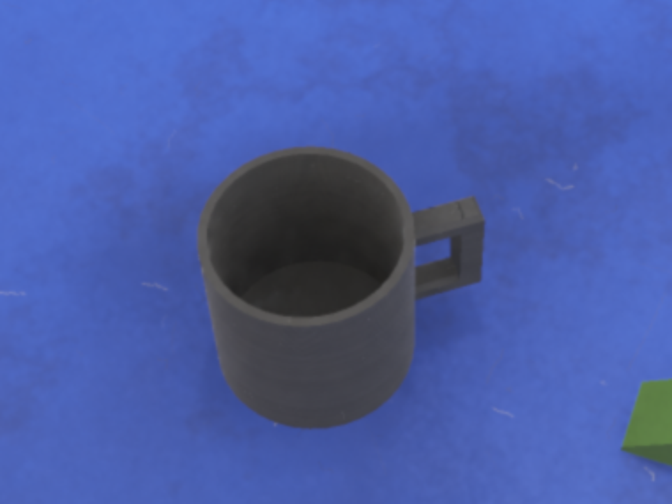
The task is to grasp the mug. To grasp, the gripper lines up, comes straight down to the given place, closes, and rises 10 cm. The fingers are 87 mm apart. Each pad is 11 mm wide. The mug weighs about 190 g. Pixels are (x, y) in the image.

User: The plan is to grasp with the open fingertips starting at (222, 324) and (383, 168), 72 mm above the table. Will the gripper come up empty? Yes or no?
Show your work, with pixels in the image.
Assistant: Way in: clear.
The fingers overlap it by 4 mm from their tips.
Width at the pads: 77 mm
Once gripped, the pads press on it head-on.
Weight: about 190 g
Center of mass: (327, 294), 8 mm horizontally from the middle of where it's gripped
The pads can hold that.
Answer: No
